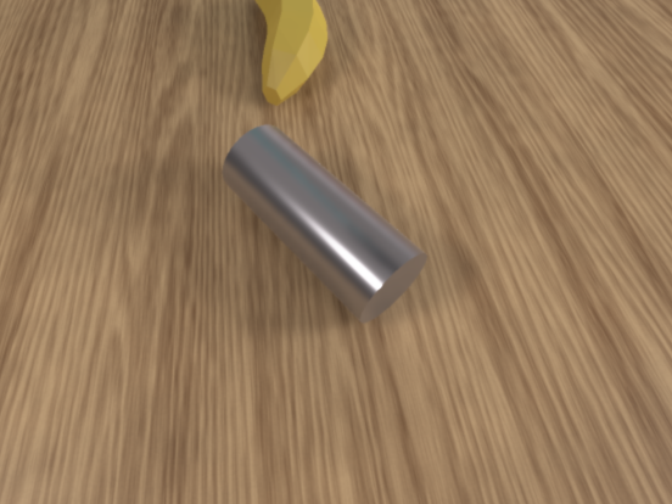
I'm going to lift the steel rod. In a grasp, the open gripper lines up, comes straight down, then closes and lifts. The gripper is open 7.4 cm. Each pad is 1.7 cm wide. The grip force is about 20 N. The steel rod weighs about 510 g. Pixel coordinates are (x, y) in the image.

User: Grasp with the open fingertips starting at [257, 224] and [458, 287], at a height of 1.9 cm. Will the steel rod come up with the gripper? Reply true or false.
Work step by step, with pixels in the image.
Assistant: Way in: a finger hits the steel rod at [265, 197].
Answer: false
